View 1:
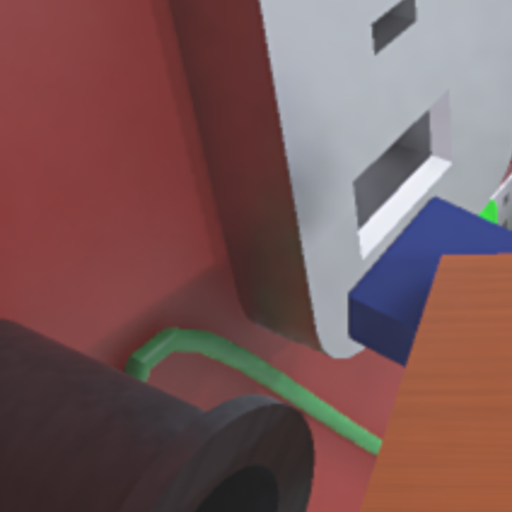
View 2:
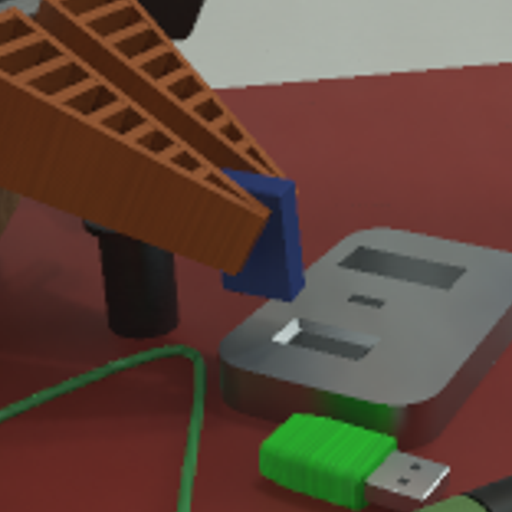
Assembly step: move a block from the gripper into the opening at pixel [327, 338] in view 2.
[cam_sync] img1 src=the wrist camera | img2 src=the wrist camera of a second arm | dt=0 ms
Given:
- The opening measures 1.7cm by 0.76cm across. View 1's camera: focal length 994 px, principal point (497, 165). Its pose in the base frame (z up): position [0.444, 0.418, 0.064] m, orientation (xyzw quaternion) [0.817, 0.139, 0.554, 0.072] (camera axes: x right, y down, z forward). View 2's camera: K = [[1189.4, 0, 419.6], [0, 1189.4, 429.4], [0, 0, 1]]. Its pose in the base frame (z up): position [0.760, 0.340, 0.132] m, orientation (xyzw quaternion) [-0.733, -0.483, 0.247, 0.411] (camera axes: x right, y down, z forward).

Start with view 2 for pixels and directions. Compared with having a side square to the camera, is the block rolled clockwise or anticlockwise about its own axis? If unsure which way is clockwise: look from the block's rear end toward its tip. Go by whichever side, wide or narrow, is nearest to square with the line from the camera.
clockwise
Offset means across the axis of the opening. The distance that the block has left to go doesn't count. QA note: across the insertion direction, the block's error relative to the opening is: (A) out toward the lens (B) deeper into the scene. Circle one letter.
B
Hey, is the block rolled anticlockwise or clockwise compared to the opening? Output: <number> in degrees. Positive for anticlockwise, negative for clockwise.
3
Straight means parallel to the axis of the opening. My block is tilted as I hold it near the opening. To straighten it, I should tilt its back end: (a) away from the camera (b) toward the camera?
a
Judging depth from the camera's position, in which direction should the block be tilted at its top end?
Away from the camera's position
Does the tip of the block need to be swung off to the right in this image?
No.
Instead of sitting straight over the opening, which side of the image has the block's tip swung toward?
Right
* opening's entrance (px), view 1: (407, 171)
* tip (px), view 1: (389, 263)
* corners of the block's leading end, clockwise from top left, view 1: (429, 199), (426, 236), (347, 330), (347, 293)
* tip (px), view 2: (264, 289)
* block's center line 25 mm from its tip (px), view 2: (250, 185)
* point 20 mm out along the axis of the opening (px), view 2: (326, 252)
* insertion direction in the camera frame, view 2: [-0.03, 0.84, 0.54]
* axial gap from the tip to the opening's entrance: 7.6 mm
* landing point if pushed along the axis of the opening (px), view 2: (265, 320)
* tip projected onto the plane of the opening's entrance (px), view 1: (328, 240)
